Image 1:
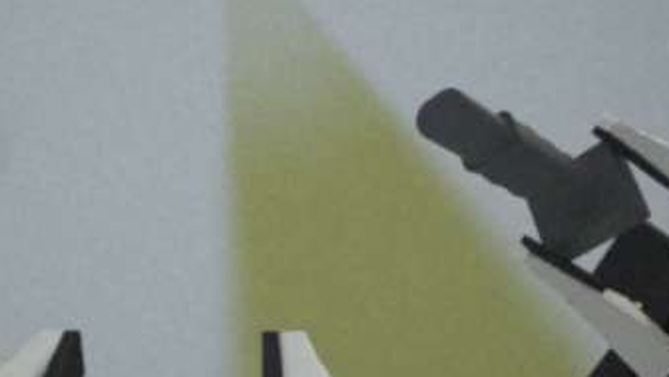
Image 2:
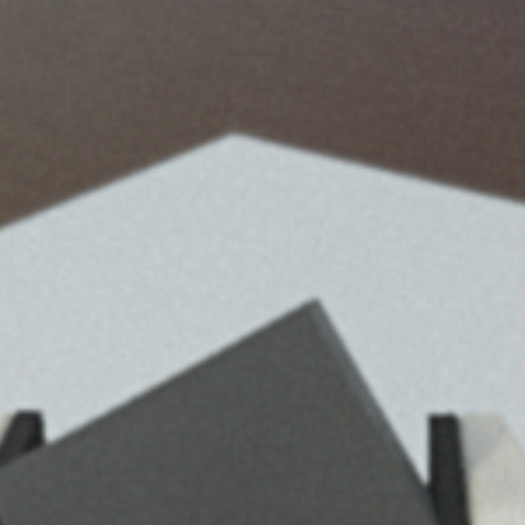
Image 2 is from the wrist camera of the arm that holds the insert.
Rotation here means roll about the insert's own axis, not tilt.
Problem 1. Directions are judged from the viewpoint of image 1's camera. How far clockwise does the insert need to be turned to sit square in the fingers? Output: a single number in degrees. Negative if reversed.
-29
